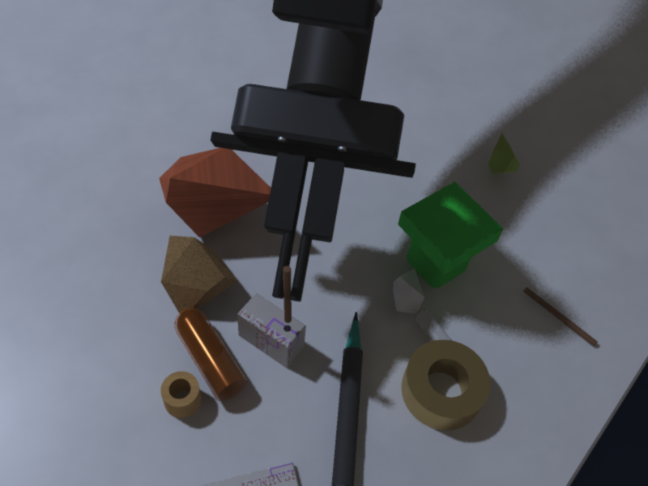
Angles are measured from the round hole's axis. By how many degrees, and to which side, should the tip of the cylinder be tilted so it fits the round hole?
2° to the left
